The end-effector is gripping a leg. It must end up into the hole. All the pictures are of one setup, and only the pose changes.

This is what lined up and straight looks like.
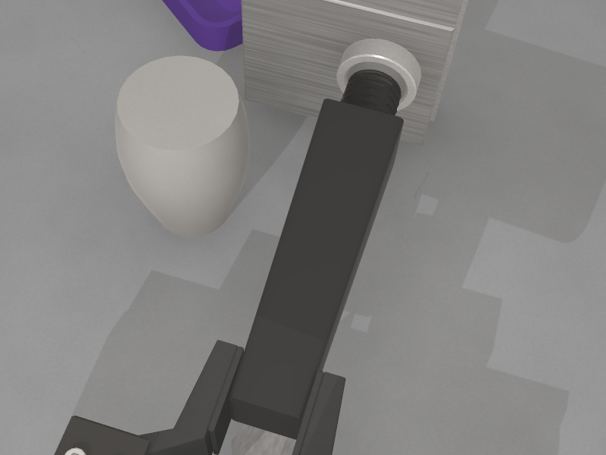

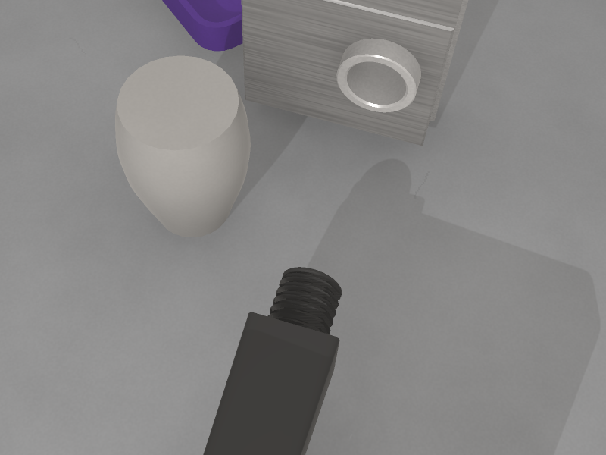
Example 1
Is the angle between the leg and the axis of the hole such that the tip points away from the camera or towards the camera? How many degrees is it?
0°
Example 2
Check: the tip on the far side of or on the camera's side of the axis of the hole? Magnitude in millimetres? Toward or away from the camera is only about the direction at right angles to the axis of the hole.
Far side, 4.7 mm
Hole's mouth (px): (375, 85)

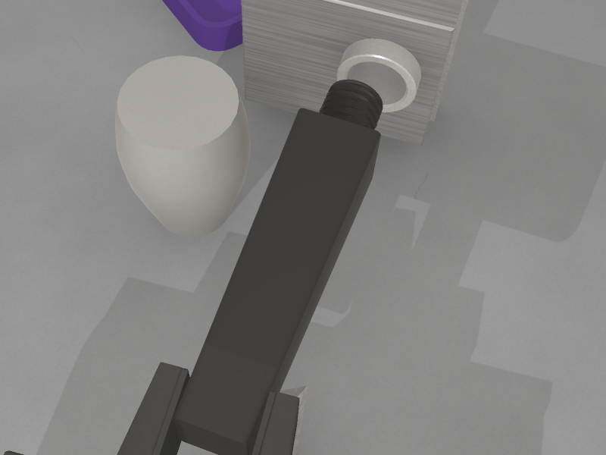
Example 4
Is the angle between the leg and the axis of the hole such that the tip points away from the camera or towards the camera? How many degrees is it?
0°
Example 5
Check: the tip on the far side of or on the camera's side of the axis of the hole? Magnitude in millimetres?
Camera's side, 4.8 mm
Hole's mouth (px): (375, 85)

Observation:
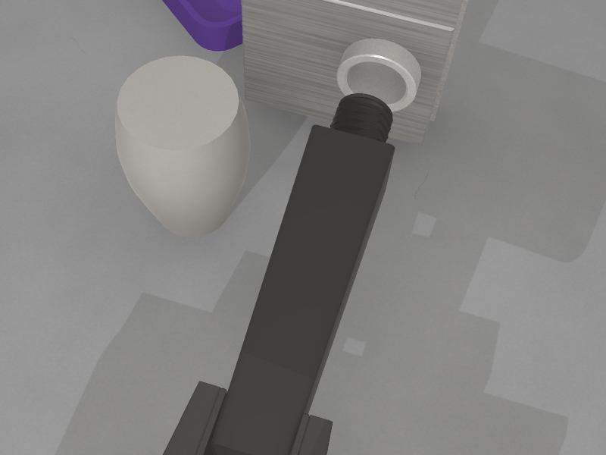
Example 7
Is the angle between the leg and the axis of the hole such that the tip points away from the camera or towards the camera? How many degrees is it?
0°
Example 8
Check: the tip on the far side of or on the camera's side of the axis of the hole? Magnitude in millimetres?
Camera's side, 2.1 mm
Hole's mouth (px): (375, 85)

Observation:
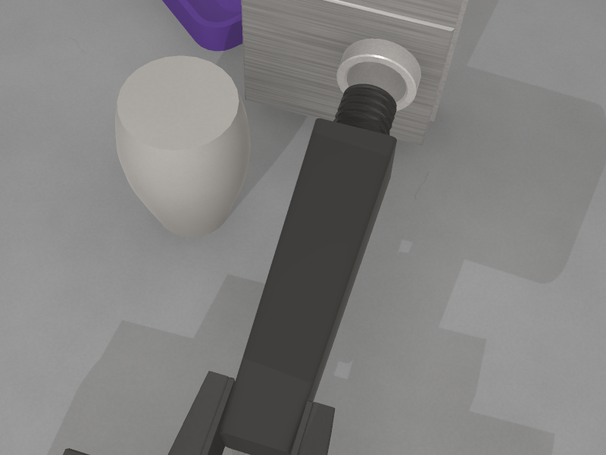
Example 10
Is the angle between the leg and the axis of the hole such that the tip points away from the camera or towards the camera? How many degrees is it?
Towards, 4°
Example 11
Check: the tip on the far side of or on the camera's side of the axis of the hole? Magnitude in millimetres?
Camera's side, 0.6 mm
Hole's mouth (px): (375, 85)
